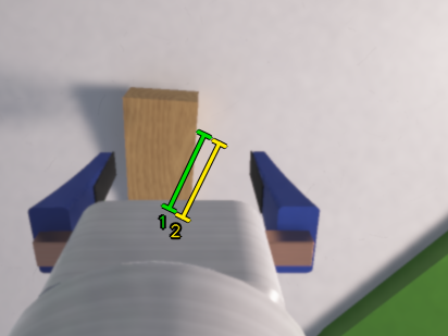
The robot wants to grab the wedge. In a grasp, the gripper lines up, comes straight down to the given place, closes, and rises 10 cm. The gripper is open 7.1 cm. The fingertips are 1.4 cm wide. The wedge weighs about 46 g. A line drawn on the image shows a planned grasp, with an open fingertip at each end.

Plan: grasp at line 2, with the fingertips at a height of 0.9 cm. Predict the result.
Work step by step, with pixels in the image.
Open fingertips: (182, 217) and (219, 143)
Way in: clear.
The fingers overlap it by 0.2 cm from their tips.
They meet a corner or a slope.
That's too steep for friction to hold.
Answer: It slips out as the fingers close.
